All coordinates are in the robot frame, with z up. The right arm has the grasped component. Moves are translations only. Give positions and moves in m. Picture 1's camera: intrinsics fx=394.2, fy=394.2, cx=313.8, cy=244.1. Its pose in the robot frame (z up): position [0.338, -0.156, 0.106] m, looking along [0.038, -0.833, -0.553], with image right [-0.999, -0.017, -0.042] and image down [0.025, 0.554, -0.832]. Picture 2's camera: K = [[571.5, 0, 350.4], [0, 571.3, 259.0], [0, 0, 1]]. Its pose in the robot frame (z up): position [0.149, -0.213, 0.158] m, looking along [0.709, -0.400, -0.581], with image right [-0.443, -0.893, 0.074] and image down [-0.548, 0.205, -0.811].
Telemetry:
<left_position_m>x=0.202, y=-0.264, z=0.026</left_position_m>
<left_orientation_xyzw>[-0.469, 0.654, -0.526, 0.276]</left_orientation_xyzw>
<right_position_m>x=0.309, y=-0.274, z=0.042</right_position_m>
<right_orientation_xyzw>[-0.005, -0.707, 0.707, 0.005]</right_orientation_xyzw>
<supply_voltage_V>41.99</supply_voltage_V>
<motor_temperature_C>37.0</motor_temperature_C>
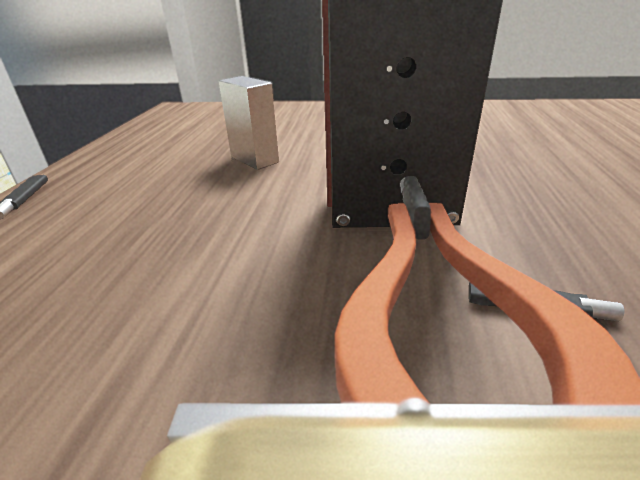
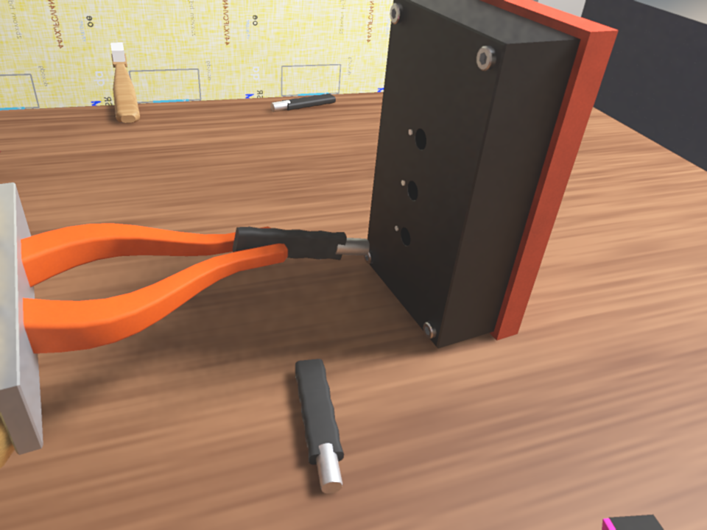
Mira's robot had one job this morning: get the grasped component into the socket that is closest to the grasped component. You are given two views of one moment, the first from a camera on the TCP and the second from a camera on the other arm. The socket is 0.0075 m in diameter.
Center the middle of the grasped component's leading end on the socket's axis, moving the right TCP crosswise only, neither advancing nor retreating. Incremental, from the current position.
x=0.001, y=0.000, z=0.000
